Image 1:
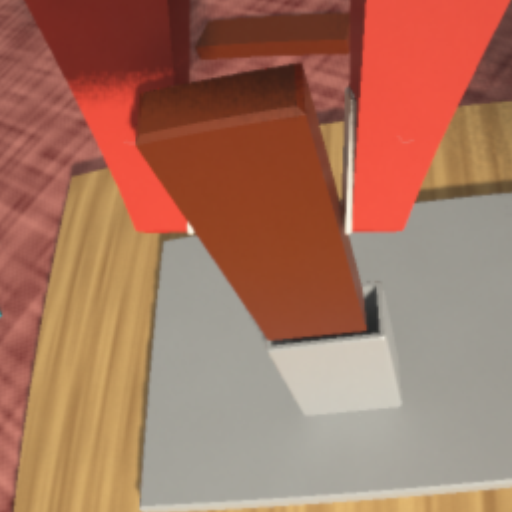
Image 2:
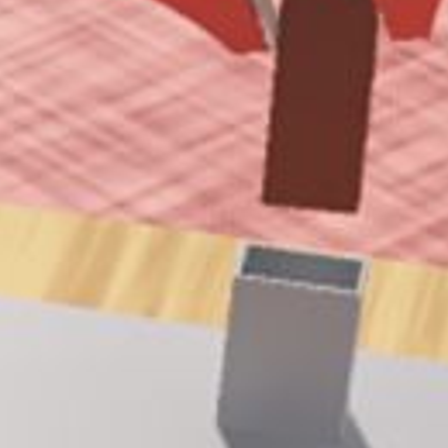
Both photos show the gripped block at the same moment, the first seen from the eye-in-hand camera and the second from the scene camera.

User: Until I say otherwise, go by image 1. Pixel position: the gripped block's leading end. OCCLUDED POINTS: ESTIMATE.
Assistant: (316,318)
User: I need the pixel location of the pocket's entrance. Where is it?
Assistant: (324,315)
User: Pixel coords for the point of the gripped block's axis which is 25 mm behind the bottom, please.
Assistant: (289,256)
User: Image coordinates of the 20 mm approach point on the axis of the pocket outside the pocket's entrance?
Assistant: (301,257)
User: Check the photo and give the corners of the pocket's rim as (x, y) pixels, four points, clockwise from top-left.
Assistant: (271,298), (376,285), (380,333), (271,345)
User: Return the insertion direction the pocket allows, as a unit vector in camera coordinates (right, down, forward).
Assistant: [0.24, 0.38, 0.89]
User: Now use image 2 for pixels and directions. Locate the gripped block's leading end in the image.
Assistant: (310,204)
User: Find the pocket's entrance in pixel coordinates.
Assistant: (301,267)
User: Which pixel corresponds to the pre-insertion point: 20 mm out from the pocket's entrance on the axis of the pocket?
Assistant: (314,175)
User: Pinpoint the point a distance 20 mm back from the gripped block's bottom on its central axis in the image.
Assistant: (321,103)
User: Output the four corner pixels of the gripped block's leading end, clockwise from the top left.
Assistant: (267,193), (356,203), (353,215), (264,205)
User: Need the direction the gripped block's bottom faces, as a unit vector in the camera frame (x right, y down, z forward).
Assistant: [0.00, 0.89, 0.46]
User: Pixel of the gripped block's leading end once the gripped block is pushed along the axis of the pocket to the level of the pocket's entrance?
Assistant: (304,249)
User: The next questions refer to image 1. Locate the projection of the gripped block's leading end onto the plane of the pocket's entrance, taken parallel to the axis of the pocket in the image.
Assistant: (326,343)
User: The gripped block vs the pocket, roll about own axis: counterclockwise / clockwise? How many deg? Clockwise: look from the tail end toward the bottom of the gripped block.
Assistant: 0 degrees
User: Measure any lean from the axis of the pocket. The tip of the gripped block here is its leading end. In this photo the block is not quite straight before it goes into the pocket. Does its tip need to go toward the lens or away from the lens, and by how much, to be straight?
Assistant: Toward the lens, 9°
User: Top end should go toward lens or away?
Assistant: away
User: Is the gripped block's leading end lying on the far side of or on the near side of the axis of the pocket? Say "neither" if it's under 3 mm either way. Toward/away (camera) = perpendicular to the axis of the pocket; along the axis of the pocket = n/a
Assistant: Near side
